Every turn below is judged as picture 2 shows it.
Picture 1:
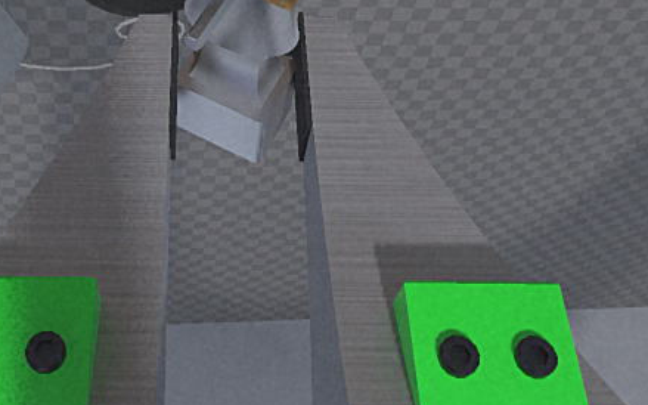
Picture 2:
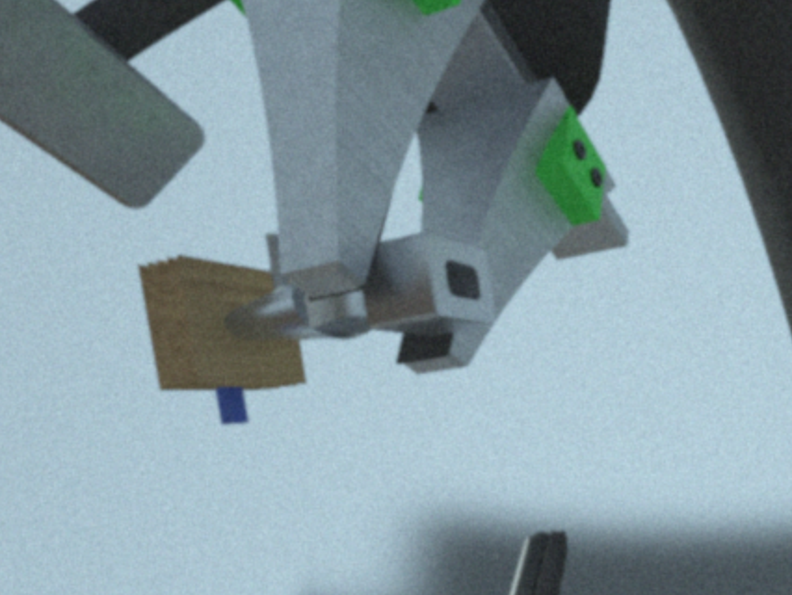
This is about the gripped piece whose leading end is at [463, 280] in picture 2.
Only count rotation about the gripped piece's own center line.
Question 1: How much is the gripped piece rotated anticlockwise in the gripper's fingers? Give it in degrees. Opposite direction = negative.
28

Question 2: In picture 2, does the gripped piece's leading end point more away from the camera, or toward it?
Toward
